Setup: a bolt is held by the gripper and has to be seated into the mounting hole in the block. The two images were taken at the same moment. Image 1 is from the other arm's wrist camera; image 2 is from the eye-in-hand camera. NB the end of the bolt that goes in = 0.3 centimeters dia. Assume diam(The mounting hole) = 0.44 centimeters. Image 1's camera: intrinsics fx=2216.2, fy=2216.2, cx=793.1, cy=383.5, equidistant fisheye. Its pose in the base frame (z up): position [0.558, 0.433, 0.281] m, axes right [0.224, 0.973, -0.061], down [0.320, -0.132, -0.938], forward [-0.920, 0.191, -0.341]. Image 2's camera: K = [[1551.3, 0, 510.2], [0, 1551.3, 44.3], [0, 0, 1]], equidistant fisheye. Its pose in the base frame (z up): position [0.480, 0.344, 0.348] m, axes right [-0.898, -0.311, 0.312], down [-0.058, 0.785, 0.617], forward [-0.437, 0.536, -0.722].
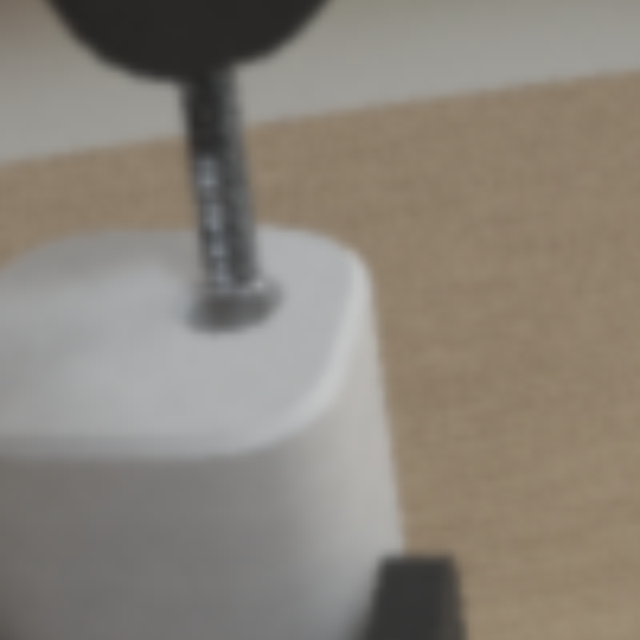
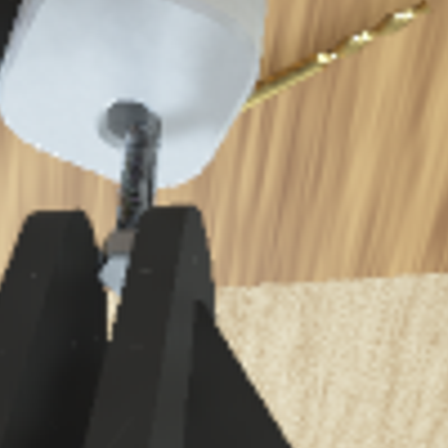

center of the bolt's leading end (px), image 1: [233, 282]
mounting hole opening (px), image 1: [226, 302]
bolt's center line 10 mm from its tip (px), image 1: [209, 98]
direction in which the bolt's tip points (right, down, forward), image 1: [0.00, 0.85, 0.53]
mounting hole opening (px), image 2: [128, 125]
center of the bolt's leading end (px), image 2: [144, 134]
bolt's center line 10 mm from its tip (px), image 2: [135, 216]
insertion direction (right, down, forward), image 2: [-0.07, -0.58, 0.81]
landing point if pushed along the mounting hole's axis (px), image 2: [144, 132]
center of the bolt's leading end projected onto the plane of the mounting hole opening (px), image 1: [234, 286]
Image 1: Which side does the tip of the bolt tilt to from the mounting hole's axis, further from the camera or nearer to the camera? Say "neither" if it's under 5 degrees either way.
neither
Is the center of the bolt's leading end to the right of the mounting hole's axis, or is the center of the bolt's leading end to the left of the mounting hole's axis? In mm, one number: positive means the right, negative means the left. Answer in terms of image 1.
0
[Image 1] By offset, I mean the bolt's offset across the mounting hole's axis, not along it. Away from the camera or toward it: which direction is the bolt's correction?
Toward the camera.
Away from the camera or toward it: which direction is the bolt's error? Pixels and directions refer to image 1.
Away from the camera.
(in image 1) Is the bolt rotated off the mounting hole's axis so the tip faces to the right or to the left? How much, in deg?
1 degree left
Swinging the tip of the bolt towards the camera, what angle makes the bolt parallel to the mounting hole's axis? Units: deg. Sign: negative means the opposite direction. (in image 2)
-1
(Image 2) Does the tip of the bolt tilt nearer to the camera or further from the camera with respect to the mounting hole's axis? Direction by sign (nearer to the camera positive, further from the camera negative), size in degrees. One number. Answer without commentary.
1
